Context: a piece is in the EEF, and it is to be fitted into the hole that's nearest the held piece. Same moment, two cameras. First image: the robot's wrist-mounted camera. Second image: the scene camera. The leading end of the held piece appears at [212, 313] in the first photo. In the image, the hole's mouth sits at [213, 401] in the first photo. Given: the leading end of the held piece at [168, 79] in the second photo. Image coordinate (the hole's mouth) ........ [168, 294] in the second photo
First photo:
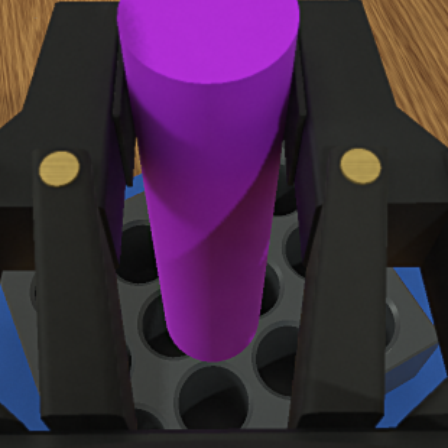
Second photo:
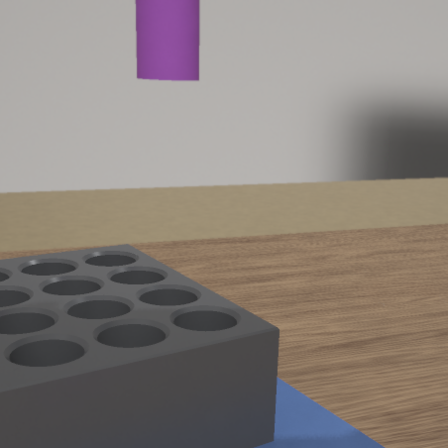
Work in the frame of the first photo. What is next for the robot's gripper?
It's lined up and straight, so slide it straight in.
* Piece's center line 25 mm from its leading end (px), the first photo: [211, 273]
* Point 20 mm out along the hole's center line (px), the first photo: [213, 385]
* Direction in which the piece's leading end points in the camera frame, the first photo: [0.01, 0.61, 0.79]
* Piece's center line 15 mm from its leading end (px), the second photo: [167, 36]
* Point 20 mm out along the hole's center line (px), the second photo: [168, 247]
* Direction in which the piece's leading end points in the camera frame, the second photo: [-0.04, 0.94, 0.33]
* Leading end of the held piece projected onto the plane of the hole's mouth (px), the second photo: [169, 294]
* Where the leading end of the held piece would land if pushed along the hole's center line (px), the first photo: [213, 402]
